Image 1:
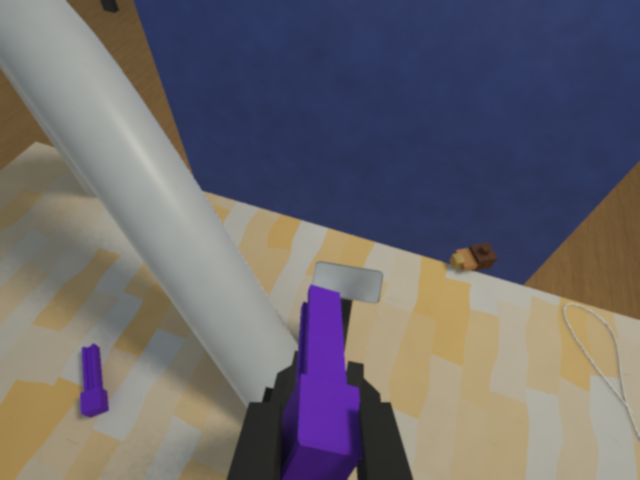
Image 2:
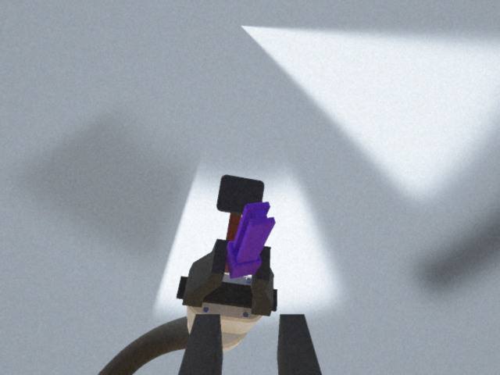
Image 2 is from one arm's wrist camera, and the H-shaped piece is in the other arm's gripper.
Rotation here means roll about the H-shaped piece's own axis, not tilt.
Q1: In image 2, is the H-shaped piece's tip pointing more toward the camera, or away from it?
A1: toward
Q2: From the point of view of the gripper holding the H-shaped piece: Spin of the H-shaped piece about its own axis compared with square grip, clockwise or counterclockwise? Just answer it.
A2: clockwise
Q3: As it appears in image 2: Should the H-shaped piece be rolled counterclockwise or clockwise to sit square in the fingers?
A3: clockwise
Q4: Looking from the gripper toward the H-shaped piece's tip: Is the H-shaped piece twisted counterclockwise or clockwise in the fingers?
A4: clockwise
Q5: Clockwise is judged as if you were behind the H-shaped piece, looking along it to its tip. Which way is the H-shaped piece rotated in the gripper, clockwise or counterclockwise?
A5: clockwise
